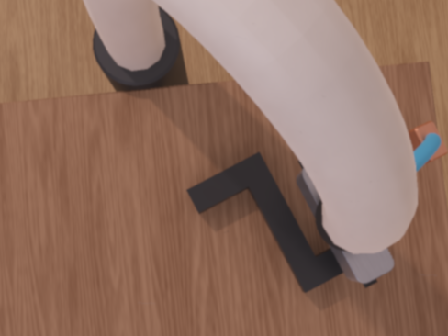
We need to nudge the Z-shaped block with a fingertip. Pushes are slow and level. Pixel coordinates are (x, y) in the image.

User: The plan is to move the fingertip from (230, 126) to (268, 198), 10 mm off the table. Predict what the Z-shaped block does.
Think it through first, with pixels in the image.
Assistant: In the image, it goes mostly down.
The center of mass is at (281, 222).
The push's line passes through the center of mass.
Pushing down, through the center of mass, slides it with almost no turn.
Answer: It slides along with almost no turn.
